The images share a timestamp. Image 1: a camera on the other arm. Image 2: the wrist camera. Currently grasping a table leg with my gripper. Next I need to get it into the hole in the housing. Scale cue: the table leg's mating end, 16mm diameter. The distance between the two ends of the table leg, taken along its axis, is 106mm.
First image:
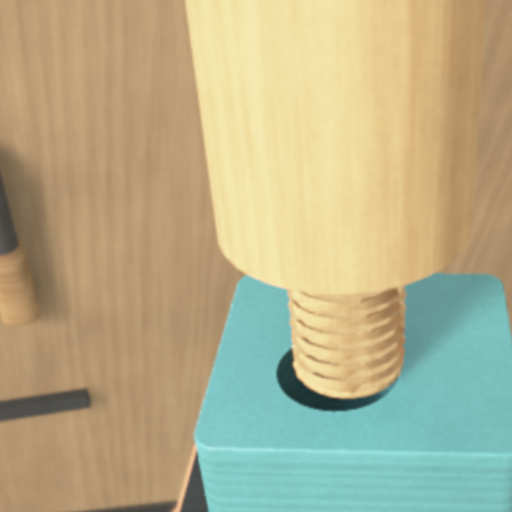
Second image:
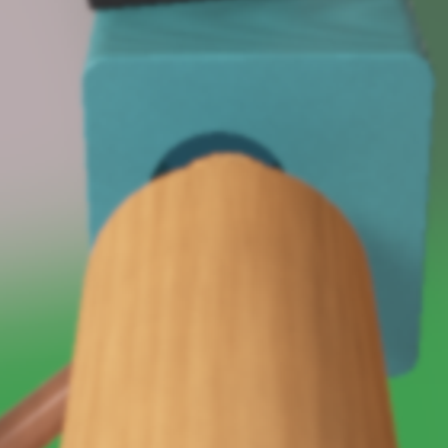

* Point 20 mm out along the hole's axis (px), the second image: (218, 270)
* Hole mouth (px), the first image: (337, 369)
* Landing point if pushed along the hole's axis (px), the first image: (349, 365)
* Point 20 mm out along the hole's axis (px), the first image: (332, 249)
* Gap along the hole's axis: 0.2 mm
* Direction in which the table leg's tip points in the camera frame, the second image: [0.01, -0.51, 0.86]
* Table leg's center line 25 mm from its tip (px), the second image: (228, 304)
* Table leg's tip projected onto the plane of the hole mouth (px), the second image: (227, 210)
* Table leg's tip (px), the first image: (349, 364)
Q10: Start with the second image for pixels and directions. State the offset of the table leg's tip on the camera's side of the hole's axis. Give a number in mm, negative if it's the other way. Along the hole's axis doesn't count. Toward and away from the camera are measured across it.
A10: -1.6
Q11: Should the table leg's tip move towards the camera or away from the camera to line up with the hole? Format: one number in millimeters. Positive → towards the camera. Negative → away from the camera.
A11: 1.6
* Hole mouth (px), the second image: (219, 198)
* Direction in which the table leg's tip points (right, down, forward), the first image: [0.03, 0.79, 0.61]
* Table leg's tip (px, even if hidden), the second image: (227, 211)
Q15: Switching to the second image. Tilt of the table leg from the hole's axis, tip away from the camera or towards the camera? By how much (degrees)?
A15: 0 degrees
